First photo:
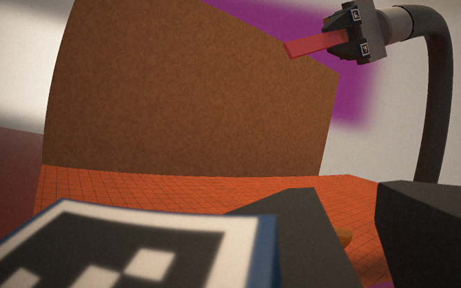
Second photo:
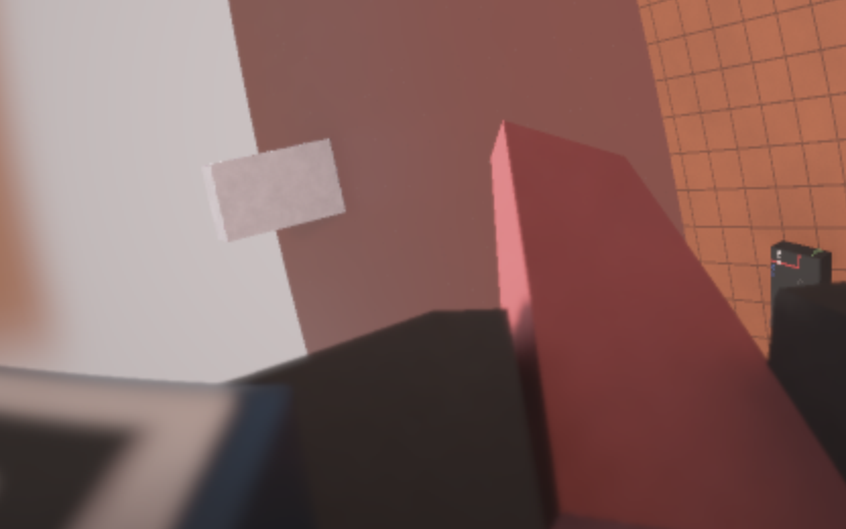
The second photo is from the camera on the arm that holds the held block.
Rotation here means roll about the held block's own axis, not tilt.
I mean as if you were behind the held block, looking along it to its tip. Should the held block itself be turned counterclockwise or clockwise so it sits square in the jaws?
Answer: counterclockwise
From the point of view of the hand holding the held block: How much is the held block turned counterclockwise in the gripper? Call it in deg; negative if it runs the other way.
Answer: -19
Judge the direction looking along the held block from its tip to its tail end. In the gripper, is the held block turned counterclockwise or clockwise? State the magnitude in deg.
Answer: 19° counterclockwise
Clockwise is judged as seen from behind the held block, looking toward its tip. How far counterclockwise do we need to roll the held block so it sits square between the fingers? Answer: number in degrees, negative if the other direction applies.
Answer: 19
